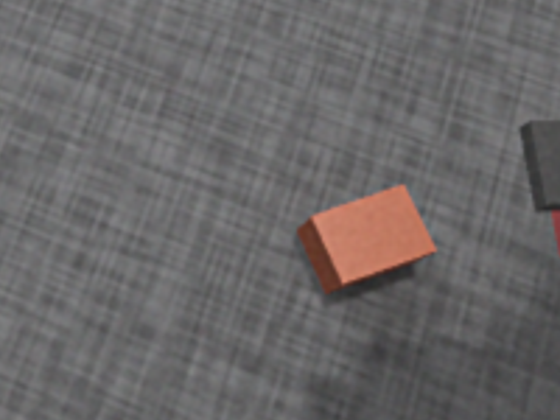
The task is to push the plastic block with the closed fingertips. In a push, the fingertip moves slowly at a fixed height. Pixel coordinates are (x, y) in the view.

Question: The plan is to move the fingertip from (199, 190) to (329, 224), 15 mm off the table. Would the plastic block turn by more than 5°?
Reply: No
